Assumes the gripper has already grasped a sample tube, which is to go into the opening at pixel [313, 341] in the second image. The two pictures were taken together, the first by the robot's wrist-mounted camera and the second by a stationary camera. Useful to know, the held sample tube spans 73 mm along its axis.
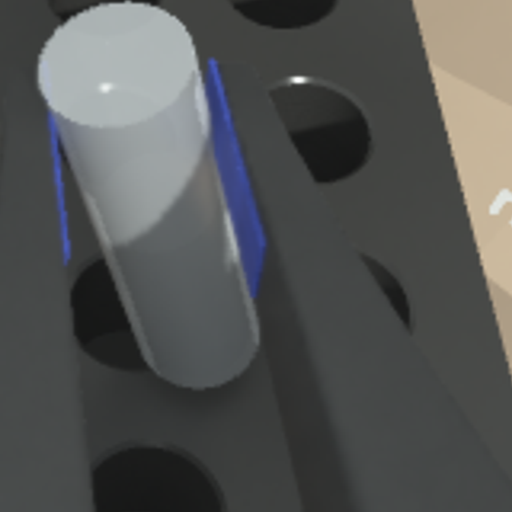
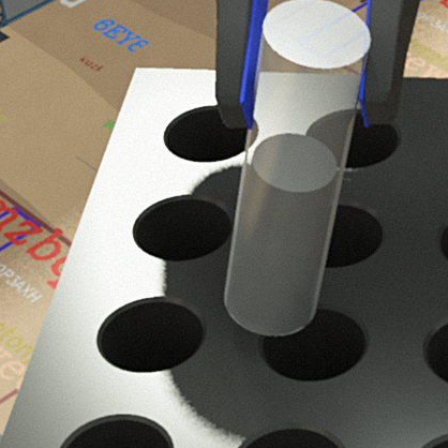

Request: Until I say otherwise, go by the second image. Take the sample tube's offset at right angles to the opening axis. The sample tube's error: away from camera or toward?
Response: Away from the camera.
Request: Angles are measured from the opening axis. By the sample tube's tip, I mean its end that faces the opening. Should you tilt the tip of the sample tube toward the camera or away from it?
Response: toward
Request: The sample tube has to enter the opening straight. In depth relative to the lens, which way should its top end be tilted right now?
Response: Away from the lens
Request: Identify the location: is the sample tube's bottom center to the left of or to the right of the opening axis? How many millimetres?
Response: 8.2 mm left
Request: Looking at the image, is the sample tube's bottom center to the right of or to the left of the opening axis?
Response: Left
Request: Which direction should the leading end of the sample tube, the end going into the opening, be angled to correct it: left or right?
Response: right
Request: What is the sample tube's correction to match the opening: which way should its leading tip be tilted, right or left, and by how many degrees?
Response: Right, 11 degrees
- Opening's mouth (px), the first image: (132, 307)
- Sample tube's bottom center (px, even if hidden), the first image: (198, 335)
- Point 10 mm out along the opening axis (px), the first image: (134, 280)
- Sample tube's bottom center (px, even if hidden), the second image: (270, 303)
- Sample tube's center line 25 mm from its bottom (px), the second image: (284, 220)
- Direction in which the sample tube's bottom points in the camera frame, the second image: [-0.17, 0.70, 0.70]
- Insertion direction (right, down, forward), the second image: [0.04, 0.75, 0.66]
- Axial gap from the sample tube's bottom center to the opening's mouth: 3.6 mm
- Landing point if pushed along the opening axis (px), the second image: (271, 316)
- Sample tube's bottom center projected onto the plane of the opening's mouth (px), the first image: (197, 344)
